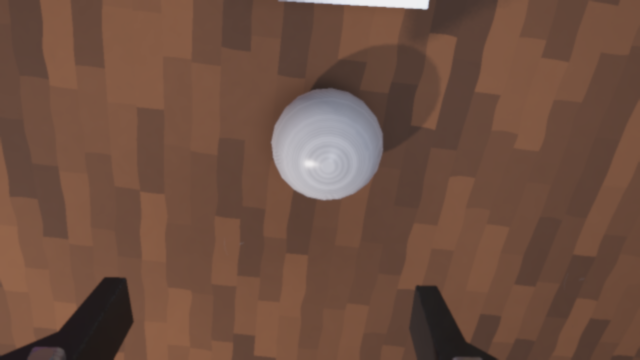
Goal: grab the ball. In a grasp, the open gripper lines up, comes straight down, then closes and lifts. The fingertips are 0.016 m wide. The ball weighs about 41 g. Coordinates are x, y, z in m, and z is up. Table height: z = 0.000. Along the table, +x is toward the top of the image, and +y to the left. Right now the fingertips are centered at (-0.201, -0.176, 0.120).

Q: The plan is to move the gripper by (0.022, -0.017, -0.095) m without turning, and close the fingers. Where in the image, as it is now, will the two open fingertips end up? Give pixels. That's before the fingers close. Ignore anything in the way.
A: (237, 123) and (412, 129)

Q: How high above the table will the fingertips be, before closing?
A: 0.024 m

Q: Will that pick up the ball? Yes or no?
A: Yes
